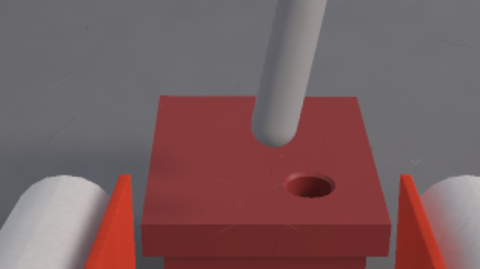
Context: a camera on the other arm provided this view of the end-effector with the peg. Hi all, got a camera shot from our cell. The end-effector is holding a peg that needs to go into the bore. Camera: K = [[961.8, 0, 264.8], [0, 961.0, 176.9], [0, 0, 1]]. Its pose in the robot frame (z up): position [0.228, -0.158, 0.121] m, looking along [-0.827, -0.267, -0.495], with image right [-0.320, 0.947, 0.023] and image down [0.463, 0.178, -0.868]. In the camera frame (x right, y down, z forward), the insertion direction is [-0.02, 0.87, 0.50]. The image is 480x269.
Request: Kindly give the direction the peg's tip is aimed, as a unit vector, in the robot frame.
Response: [0.20, -0.13, -0.97]

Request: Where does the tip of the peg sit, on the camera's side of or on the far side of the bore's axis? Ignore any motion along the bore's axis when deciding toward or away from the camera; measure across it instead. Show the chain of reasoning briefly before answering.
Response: Tip at (269, 145), bore at (309, 184)
Gap along the axis ≈ 12.6 mm
Pushed straight in, it lands at (267, 208)
Its miss has a component of 25.6 px towards the camera
Scale that way ≈ 2.82 px/mm
Offset = 25.6 / 2.82 = 9.1 mm
Answer: camera's side

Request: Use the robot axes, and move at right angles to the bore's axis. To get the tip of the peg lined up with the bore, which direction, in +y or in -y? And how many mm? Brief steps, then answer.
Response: Move right ≈ 7.4 mm, along [-0.28, 0.96, 0.00]
Move away from the camera ≈ 9.1 mm, along [-0.96, -0.28, 0.00]
y: 7.4 × 0.96 + 9.1 × -0.28 = 4.6 mm
Answer: +y, 4.6 mm

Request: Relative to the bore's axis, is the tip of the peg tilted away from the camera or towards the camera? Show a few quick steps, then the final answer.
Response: If it were straight, the peg would be seen about 62° from end-on
It's seen about 72° from end-on
Its tail end leans 72 - 62 = 10° away from the camera, so its tip points towards the camera
Answer: towards

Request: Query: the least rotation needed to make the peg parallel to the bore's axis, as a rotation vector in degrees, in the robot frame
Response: [7, 12, 0]

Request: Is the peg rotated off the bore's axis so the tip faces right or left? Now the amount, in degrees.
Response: left, 10°

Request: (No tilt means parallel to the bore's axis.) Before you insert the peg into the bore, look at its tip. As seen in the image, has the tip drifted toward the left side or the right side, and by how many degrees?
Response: The left side, 10 degrees

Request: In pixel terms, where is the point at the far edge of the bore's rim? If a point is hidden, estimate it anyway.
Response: (309, 173)

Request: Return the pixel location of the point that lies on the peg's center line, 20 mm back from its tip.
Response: (294, 32)

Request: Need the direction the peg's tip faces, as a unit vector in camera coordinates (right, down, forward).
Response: [-0.21, 0.92, 0.34]

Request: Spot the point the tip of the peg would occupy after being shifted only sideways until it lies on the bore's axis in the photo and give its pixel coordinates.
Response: (312, 123)
